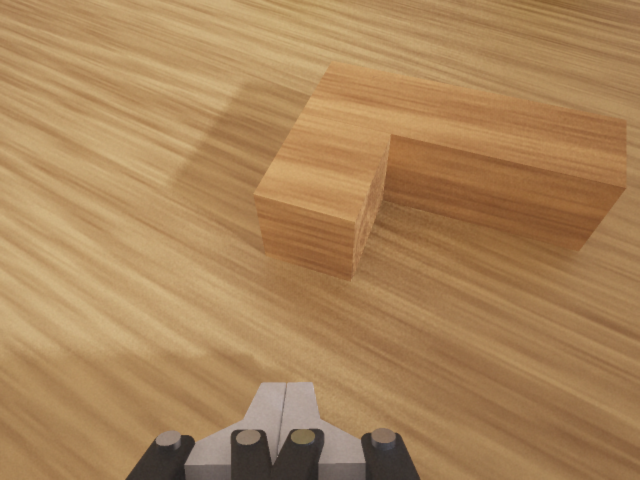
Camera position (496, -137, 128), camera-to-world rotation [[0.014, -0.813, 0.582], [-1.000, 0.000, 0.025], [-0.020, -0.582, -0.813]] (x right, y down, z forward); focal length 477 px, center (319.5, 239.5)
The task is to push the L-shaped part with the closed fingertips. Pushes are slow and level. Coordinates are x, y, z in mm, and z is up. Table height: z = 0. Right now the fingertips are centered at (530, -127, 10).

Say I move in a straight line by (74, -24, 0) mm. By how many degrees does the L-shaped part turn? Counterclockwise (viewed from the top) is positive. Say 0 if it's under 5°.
-20

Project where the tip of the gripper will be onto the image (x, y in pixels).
(372, 181)

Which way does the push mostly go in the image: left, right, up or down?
up

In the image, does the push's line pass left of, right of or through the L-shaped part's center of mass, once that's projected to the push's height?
Left of it
